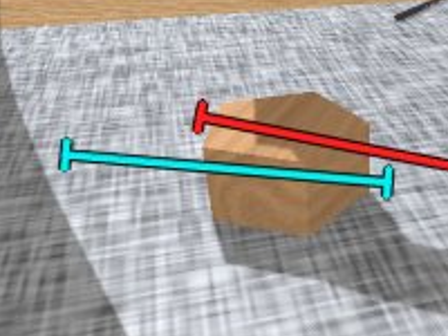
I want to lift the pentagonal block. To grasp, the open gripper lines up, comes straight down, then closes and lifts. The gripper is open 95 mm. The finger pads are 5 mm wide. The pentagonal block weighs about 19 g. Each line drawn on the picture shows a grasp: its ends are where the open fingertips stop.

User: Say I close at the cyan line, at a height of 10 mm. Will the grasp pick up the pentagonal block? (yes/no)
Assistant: yes
